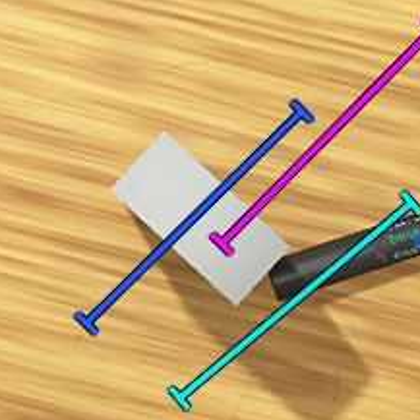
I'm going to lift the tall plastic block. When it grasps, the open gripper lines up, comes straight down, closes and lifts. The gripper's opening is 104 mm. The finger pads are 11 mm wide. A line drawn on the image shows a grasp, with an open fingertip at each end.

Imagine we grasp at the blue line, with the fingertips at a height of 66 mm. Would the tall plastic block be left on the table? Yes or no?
No
